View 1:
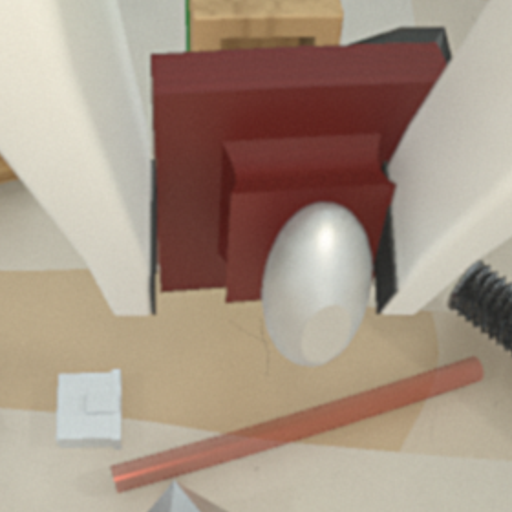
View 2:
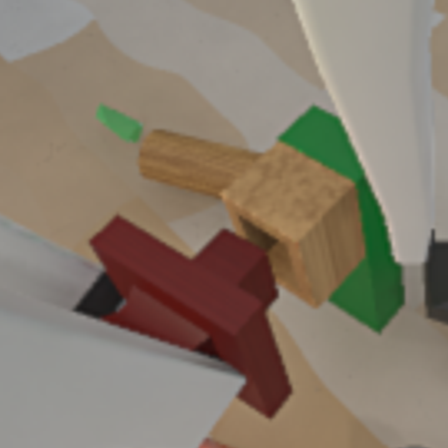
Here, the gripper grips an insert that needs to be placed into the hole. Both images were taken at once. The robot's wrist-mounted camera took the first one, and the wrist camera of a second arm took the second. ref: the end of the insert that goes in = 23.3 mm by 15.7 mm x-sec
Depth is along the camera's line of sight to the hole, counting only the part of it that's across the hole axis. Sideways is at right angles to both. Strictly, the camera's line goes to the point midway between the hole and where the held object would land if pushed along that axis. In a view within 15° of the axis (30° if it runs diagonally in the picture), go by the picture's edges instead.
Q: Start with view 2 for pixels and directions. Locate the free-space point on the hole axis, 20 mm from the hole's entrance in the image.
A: [223, 303]

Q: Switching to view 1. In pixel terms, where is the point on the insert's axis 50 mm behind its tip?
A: [316, 292]

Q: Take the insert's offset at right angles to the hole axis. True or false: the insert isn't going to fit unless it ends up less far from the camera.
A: False

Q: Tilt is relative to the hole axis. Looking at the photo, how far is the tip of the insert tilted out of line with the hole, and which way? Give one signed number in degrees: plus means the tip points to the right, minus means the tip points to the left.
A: -3°

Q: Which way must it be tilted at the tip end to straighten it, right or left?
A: right

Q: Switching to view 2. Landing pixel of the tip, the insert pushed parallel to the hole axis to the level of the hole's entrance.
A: [267, 246]

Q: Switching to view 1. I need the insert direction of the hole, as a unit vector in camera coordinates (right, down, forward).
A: [-0.03, -0.79, 0.61]

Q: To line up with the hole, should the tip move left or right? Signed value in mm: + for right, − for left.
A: -0.8

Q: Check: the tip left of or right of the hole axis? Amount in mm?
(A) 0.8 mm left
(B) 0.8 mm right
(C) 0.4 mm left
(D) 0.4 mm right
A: B

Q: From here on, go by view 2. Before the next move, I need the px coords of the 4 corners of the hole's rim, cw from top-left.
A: [237, 213], [286, 244], [301, 293], [256, 263]

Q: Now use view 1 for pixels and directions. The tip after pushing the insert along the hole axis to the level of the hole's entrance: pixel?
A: [267, 71]

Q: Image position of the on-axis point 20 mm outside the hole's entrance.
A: [275, 155]

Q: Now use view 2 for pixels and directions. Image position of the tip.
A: [253, 261]

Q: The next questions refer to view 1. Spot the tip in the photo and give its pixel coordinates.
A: [270, 91]

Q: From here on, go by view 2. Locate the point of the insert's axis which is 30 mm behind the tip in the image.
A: [181, 340]

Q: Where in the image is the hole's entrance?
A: [270, 254]

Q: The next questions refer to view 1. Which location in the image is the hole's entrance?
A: [265, 86]

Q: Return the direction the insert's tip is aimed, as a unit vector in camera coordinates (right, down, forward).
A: [-0.09, -0.78, 0.62]

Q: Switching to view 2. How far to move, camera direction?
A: 3.8 mm away from the camera.

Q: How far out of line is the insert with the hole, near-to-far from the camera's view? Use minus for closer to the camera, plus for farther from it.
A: -3.8 mm
